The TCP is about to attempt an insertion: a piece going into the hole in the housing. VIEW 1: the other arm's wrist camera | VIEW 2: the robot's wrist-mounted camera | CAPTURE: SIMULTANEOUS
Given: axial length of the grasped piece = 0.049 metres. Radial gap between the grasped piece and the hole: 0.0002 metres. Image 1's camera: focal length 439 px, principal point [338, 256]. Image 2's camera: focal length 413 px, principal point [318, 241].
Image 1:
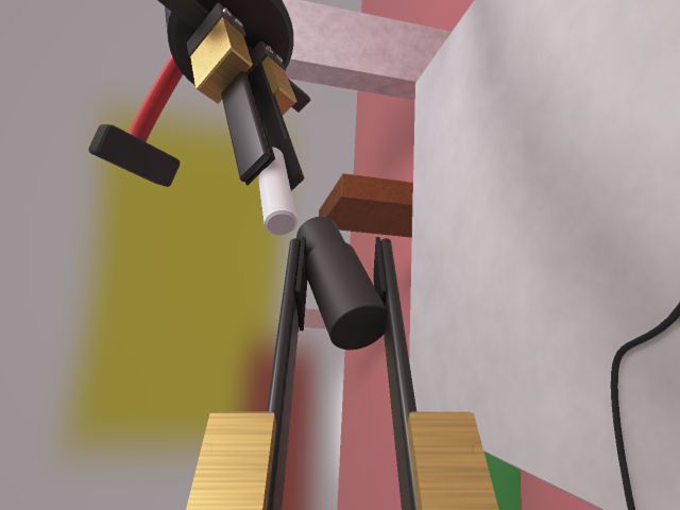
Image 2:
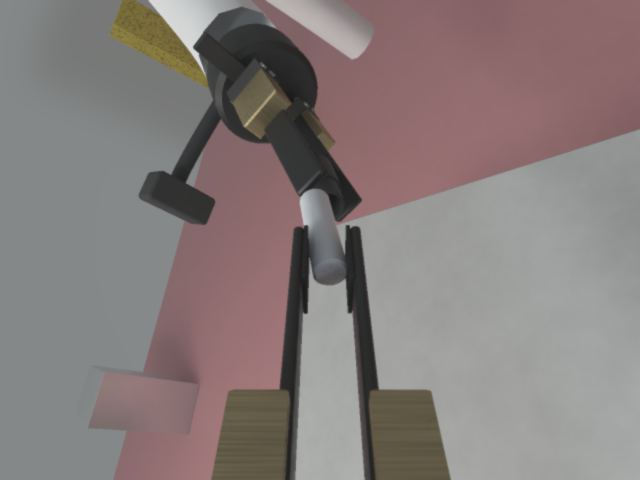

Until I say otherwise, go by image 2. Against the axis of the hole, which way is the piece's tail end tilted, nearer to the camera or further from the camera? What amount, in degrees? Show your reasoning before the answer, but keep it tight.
Tip at [314, 200]
30 mm back along its center line: [323, 241]
If it were straight, that would be at [323, 232]
The difference has a component of 9.0 px further from the camera
At about 2.2 px/mm, that's 9.0 / 2.2 = 4.1 mm
Its tail end leans asin(4.1 / 30) = 8° that way, so its tip points nearer to the camera
Final answer: further, 8°
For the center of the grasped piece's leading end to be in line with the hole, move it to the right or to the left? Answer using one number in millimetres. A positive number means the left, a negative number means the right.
-5.4
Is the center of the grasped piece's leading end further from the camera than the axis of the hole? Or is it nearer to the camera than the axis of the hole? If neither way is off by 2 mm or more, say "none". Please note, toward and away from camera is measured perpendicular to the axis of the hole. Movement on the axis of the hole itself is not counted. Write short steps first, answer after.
Image 2: tip at [314, 200], hole at [328, 206]
Image 1: tip at [281, 224], hole at [316, 233]
Let g be the gap along the axis, d the offset away from image 2's camera, and s the offset to the right in image 2
s ≈ -5.4 mm
In image 2 it looks -4.6 mm out along the axis: 0.45 g + 0.89 d + 0.03 s = -4.6
In image 1 it looks 9.2 mm out along the axis: 0.63 g + 0.17 d - 0.76 s = 9.2
Solving: g = 10.9 mm, d = -10.5 mm
Final answer: nearer
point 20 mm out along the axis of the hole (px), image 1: [304, 206]
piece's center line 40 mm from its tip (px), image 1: [271, 168]
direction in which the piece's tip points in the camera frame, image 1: [0.20, 0.70, -0.69]
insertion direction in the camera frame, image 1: [0.30, 0.61, -0.73]
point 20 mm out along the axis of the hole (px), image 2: [334, 225]
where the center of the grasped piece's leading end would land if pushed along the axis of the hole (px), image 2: [311, 190]
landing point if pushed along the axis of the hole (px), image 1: [287, 240]
